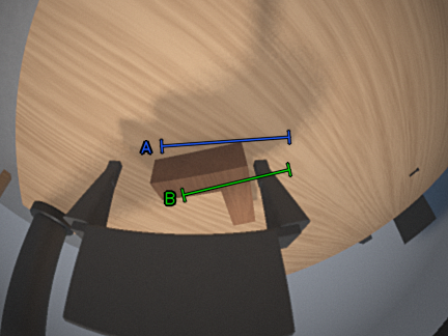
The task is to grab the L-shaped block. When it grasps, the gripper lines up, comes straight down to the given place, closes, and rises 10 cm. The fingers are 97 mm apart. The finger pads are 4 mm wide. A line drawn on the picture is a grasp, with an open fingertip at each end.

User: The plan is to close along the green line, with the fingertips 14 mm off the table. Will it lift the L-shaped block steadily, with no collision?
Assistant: Yes
